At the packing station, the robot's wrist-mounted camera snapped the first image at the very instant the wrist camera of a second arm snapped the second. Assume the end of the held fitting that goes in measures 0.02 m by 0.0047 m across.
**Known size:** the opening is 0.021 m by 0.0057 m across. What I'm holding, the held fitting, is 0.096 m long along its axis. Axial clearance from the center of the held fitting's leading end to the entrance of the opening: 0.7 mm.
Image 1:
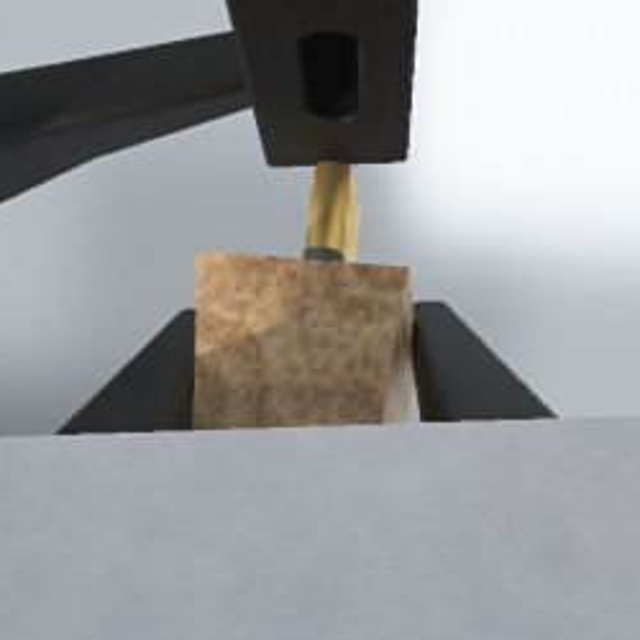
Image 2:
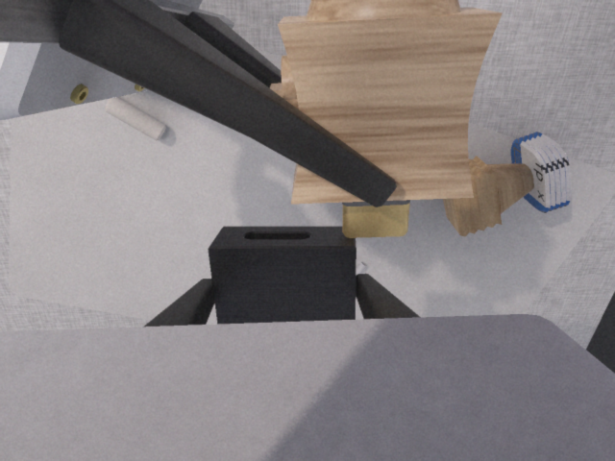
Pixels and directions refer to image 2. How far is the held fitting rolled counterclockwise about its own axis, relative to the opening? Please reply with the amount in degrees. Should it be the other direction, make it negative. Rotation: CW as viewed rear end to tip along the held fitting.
+3

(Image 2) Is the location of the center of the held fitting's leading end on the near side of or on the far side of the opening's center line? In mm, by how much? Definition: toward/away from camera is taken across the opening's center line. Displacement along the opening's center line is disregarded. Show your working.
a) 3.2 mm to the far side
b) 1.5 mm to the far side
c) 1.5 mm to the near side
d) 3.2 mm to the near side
Image 2: tip at (375, 233), opening at (277, 235)
Image 1: tip at (338, 189), opening at (330, 81)
Let g be the gap along the axis, d the offset away from image 2's camera, and s the offset to the right in image 2
s ≈ 30.6 mm
In image 2 it looks -1.4 mm out along the axis: 0.92 g + 0.38 d - 0.05 s = -1.4
In image 1 it looks 0.6 mm across the axis (right is positive): 1.0 d + 0.07 s = 0.6
Solving: g = 0.8 mm, d = -1.5 mm
Answer: c

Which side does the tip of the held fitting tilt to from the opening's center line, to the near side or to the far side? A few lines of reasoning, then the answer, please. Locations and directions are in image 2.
If it were straight, the held fitting would be seen about 67° from end-on
It's seen about 60° from end-on
Its rear end leans 67 - 60 = 7° to the near side, so its tip points to the far side
Answer: far side

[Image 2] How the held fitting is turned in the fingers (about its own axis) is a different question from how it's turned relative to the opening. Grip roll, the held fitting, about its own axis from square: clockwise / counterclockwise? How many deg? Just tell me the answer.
4 deg counterclockwise
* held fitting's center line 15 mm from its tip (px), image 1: (325, 303)
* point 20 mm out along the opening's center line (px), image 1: (336, 270)
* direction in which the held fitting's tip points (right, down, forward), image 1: [0.10, -0.94, 0.33]
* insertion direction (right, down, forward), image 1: [-0.03, -0.95, 0.32]
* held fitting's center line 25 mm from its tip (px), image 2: (377, 156)
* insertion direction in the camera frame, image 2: [0.03, 0.93, 0.38]
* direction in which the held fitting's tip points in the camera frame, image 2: [0.05, 0.87, 0.50]
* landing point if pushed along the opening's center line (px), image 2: (374, 235)
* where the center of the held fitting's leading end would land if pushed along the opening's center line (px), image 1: (338, 184)
